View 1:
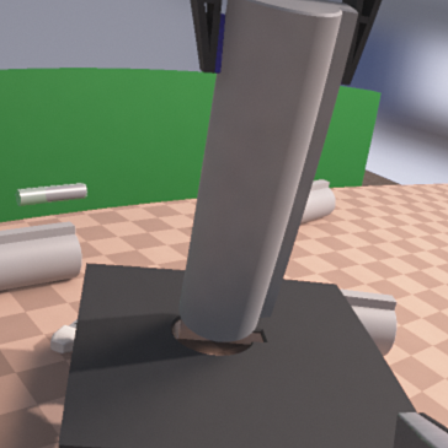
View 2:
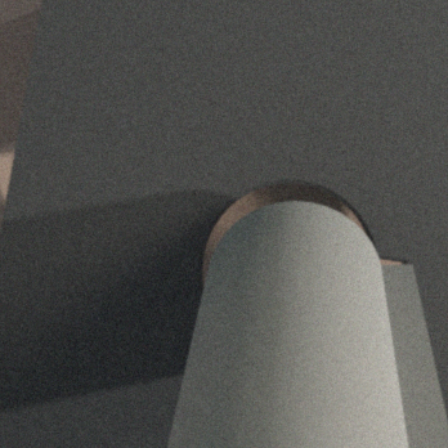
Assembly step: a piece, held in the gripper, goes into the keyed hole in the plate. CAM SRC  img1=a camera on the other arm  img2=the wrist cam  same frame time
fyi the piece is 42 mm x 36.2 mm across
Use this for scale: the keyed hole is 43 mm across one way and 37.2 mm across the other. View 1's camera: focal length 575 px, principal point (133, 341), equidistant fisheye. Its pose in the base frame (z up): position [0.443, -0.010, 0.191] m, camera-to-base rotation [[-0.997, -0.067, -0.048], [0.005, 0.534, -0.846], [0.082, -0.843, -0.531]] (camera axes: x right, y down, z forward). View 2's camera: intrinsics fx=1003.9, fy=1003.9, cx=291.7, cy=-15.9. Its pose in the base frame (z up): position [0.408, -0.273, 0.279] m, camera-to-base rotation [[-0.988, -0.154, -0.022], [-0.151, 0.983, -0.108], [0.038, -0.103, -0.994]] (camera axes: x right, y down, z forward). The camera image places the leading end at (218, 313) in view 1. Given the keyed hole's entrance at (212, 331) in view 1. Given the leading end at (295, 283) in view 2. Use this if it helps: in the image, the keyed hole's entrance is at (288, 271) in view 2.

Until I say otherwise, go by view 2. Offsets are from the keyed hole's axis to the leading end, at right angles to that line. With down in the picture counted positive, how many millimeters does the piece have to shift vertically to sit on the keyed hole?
-1 mm
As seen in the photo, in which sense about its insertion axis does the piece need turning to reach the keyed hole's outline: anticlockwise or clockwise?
clockwise
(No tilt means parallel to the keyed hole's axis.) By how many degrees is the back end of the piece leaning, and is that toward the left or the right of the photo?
3°, toward the left.
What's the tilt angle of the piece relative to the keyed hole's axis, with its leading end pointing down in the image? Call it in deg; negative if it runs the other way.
-15
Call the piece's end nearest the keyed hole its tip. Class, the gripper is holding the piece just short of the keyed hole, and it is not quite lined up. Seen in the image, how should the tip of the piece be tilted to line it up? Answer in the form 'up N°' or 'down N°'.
down 15°
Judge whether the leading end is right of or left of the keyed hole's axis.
right
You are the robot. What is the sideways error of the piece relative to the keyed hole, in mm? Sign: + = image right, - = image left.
+1 mm
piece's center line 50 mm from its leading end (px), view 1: (239, 224)
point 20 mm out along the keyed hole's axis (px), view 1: (219, 293)
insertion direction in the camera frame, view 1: [-0.08, 0.84, 0.53]
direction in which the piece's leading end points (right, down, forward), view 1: [-0.06, 0.67, 0.74]
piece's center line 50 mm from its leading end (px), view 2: (289, 429)
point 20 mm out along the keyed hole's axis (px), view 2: (292, 289)
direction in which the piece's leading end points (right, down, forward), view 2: [0.02, -0.17, 0.99]
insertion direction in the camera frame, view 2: [-0.04, 0.10, 0.99]
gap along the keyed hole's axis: 0.010 m
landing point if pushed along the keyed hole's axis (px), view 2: (293, 274)
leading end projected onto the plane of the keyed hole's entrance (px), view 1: (214, 332)
